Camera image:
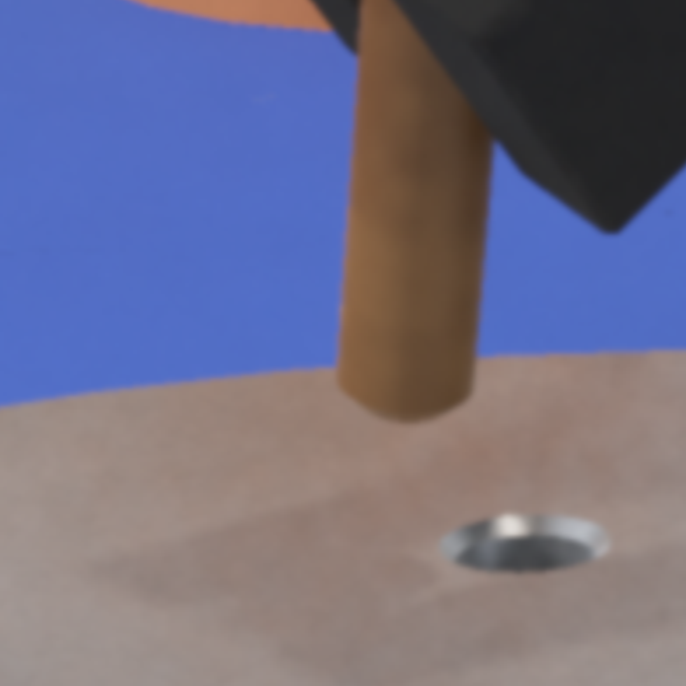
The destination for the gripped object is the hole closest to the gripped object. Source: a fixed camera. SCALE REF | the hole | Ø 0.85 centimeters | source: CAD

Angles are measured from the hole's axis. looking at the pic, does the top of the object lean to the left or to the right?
right
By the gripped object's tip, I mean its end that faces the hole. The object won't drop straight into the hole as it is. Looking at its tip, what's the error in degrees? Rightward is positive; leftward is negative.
-7°
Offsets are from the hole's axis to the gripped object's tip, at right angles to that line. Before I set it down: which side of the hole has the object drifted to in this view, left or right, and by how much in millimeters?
Left, 6.7 millimeters
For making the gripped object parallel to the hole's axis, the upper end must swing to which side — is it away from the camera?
Yes
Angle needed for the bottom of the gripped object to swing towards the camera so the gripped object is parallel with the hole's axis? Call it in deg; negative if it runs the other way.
11
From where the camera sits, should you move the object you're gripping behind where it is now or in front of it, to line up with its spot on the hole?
Behind
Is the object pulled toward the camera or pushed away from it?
pulled
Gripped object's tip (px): [403, 400]
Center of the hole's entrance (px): [525, 543]
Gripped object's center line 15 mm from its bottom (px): [421, 168]
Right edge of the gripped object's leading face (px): [451, 403]
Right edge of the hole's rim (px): [595, 540]
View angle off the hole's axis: 70°
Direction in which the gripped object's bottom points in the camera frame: [-0.13, 0.85, 0.50]
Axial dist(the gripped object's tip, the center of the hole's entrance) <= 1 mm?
No
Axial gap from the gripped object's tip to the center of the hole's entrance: 11.0 mm
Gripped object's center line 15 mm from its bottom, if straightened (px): [390, 150]
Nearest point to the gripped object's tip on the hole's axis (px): [517, 369]
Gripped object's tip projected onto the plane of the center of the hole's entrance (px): [413, 577]
